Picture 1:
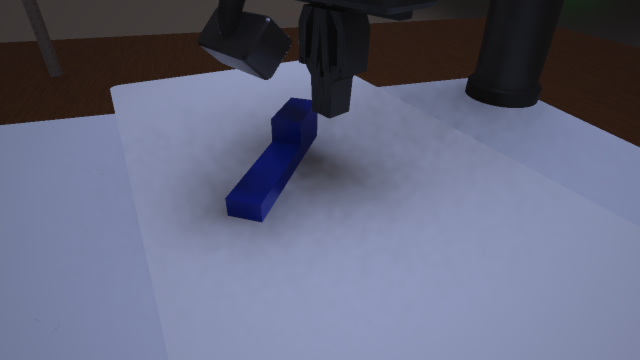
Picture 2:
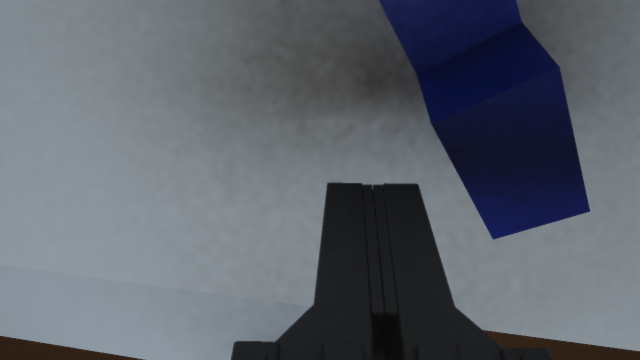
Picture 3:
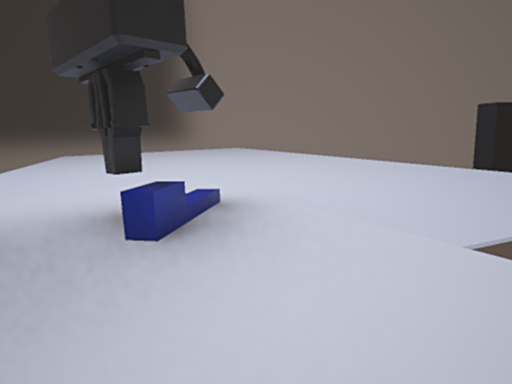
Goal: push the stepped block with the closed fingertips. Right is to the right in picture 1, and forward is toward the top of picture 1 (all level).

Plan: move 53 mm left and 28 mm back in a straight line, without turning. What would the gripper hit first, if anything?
Nothing
